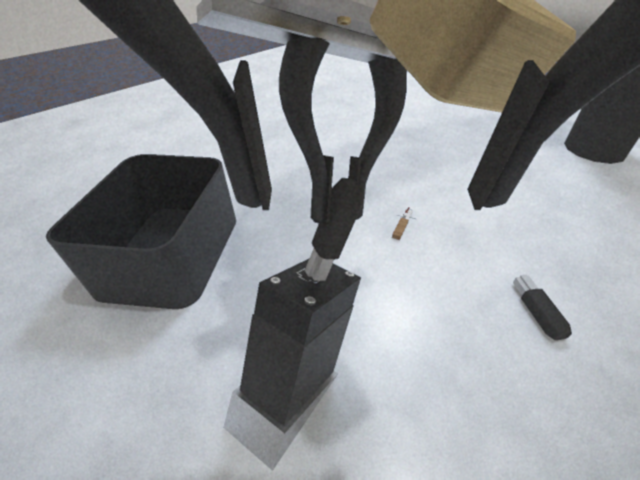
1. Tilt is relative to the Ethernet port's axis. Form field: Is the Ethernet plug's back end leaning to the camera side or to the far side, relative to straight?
The back end leans 4° to the camera side.

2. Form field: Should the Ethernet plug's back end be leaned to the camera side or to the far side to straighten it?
The back end should be leaned 4° to the far side.

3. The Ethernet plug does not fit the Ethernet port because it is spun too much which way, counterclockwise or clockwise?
clockwise

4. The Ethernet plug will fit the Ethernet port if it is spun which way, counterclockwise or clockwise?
counterclockwise

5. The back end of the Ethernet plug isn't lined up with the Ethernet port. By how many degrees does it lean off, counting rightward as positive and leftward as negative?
+7°

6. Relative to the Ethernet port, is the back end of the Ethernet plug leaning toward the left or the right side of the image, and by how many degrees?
Toward the right side, 7 degrees

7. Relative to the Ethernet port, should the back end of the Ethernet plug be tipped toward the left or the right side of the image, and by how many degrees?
Toward the left side, 7 degrees

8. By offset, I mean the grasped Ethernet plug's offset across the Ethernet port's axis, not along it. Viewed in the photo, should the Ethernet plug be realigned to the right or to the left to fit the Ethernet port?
Left

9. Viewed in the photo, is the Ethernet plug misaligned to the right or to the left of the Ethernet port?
Right
